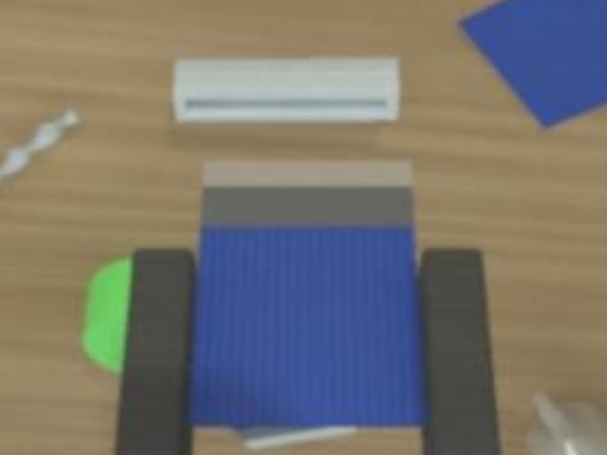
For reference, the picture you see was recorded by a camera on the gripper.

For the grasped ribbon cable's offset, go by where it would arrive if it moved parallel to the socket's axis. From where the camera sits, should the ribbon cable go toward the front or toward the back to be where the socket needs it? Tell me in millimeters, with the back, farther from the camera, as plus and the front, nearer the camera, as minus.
+6.6 mm

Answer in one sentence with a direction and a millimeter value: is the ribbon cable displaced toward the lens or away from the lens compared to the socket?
It is displaced 6.6 mm toward the lens.

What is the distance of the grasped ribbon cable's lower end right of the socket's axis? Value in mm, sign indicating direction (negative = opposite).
2.8
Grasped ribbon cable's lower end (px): [307, 163]
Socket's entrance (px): [286, 107]
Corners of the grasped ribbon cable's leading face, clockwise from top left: [203, 161], [411, 161], [410, 166], [204, 166]
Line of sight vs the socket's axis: 49 degrees
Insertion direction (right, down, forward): [0.00, -0.87, 0.50]
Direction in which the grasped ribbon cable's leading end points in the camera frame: [0.00, -0.87, 0.50]
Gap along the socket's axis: 15.0 mm
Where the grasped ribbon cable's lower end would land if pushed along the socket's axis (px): [307, 74]
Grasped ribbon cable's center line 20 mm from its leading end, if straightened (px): [307, 297]
